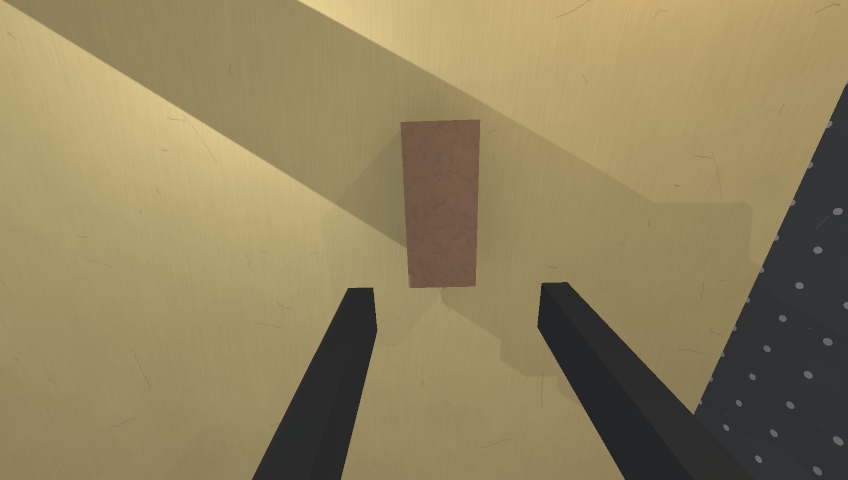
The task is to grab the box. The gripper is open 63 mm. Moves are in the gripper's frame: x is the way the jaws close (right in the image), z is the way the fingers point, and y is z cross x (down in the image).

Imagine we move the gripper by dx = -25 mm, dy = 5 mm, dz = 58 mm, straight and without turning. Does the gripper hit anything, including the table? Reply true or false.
true

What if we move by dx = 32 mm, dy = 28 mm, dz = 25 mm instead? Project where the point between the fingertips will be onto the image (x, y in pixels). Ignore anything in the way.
(517, 328)

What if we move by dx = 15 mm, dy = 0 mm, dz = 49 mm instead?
(477, 257)

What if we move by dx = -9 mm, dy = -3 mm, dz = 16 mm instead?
(431, 281)

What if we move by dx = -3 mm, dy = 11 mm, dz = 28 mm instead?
(444, 296)
